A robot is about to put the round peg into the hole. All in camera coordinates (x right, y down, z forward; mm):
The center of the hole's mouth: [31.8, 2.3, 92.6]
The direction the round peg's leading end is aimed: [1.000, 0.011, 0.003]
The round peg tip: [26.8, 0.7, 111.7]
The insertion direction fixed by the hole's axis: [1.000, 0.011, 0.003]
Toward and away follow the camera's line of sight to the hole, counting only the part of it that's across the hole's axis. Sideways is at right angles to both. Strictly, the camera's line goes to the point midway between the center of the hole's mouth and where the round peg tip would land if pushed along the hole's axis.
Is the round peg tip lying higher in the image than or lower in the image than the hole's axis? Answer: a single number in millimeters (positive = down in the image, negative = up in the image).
-1.7
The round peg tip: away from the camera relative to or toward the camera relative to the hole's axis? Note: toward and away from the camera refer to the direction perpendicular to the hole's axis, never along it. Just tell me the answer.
away
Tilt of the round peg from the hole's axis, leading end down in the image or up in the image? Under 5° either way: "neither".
neither
